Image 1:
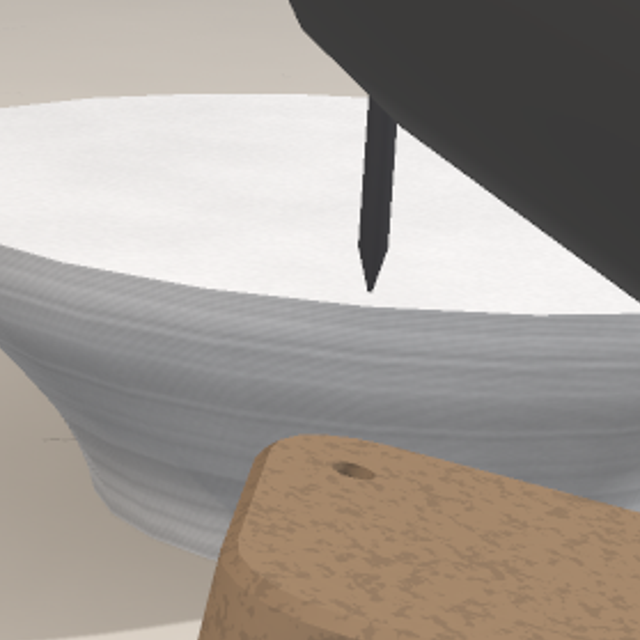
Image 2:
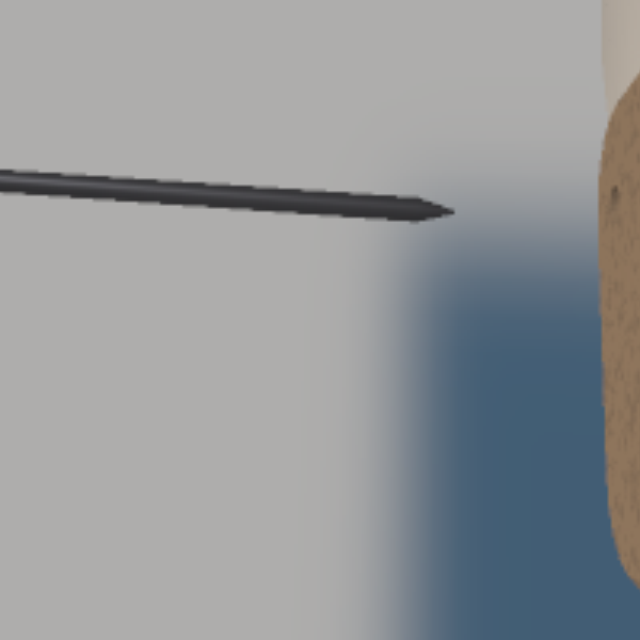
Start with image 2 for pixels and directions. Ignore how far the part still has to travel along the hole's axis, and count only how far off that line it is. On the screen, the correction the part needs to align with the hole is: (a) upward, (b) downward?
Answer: (a) upward
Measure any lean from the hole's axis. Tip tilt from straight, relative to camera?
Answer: 11° toward the camera.
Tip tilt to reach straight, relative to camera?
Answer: 11° away from the camera.
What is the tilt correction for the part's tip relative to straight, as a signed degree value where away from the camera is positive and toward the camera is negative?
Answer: +11°
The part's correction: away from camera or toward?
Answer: Toward the camera.
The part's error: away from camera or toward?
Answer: Away from the camera.
